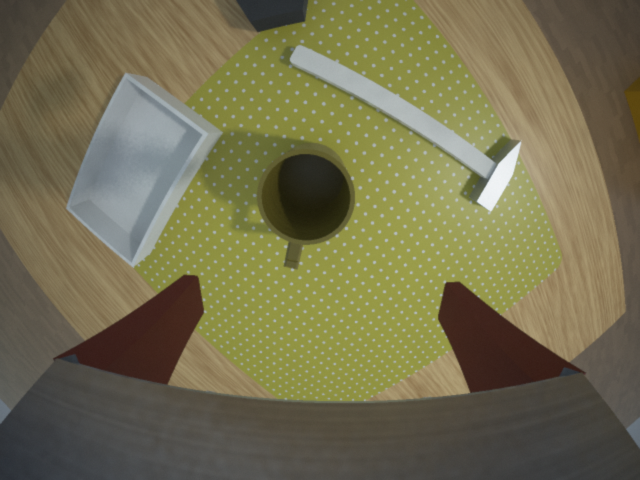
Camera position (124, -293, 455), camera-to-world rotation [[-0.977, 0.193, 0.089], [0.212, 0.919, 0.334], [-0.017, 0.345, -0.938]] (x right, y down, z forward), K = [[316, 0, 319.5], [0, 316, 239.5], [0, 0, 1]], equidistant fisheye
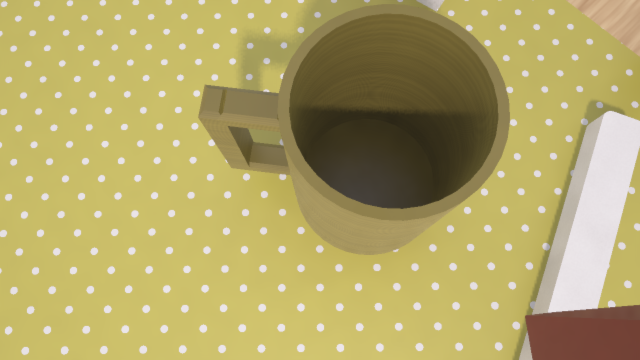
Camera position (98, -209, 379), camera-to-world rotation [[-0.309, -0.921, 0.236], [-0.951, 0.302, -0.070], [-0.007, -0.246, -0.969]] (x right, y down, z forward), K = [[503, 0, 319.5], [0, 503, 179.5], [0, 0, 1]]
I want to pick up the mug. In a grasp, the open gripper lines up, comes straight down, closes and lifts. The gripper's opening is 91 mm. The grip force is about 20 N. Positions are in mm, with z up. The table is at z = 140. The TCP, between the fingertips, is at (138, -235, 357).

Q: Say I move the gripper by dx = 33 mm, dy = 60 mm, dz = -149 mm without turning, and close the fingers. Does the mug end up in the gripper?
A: No.

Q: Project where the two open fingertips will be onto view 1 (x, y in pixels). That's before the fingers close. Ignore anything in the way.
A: (250, 274) and (352, 277)

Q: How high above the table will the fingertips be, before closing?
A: 68 mm
